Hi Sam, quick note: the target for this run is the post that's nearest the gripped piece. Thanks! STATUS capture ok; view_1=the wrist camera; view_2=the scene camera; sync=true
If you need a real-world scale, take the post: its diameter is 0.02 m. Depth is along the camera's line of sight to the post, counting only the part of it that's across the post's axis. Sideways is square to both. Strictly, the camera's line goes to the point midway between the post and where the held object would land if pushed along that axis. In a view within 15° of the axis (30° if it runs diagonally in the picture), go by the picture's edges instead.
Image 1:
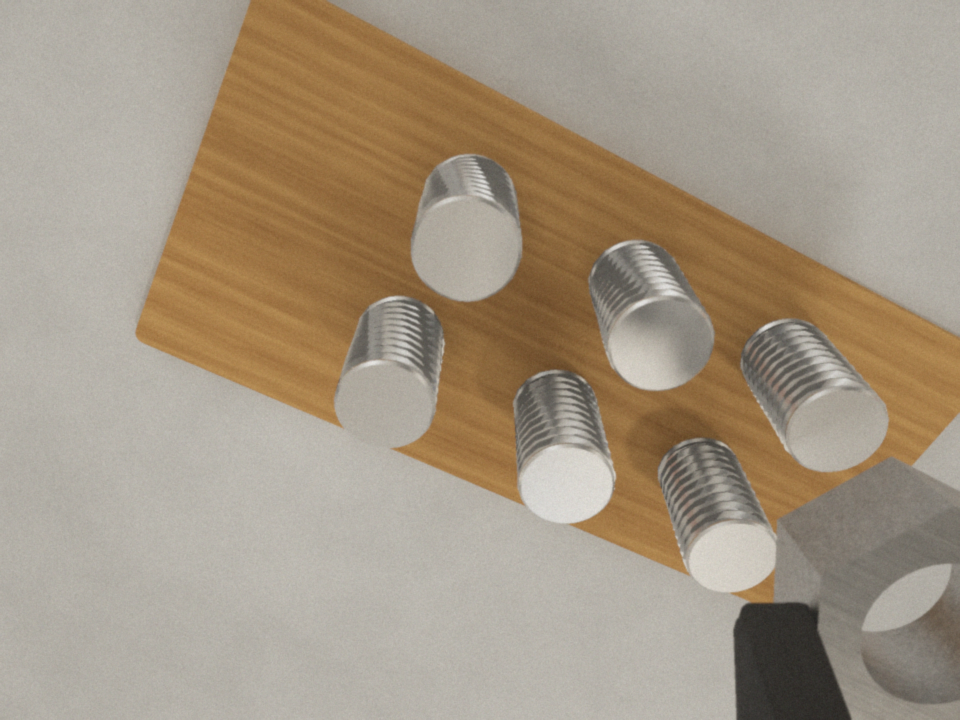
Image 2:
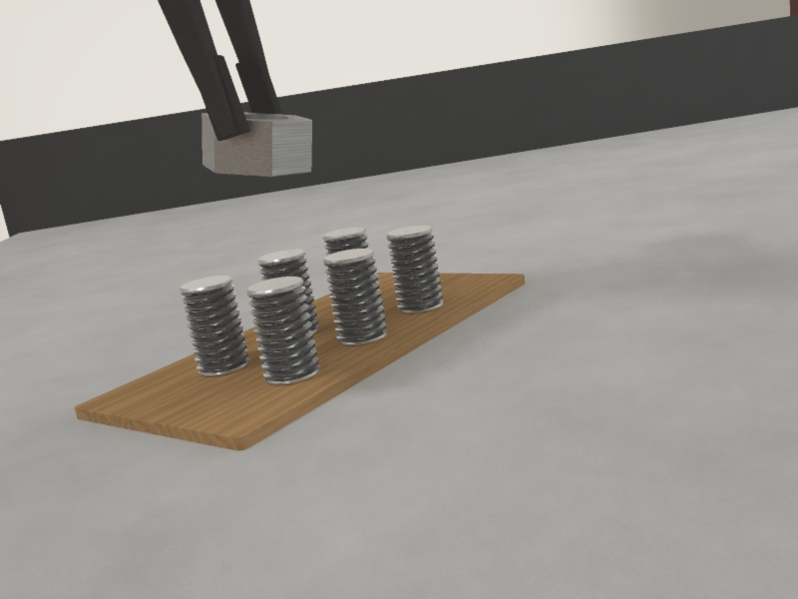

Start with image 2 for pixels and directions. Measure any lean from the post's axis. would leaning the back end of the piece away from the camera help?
yes
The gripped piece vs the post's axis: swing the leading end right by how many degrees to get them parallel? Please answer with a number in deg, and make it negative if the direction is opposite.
+11
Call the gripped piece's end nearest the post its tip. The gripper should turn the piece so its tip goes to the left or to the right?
So the tip goes to the right.
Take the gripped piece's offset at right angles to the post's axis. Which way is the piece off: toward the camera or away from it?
Away from the camera, 8 mm.
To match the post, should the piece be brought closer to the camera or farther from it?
Closer
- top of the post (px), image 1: (837, 431)
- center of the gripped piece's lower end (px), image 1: (881, 570)
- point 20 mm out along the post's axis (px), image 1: (882, 493)
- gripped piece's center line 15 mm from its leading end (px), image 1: (933, 627)
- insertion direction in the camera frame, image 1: [0.01, -0.45, 0.90]
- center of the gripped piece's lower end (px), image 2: (256, 168)
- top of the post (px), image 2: (274, 283)
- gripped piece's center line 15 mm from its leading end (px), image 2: (256, 122)
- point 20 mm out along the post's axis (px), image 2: (263, 225)
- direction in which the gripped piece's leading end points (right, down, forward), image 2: [-0.05, 0.96, 0.28]
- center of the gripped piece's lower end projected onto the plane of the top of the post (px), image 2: (277, 278)
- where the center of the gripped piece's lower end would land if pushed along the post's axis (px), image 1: (796, 436)
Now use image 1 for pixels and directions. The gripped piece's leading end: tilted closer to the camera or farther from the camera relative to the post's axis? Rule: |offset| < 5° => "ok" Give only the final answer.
farther
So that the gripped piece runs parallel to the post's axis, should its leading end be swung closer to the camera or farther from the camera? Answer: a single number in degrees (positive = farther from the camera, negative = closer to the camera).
-9
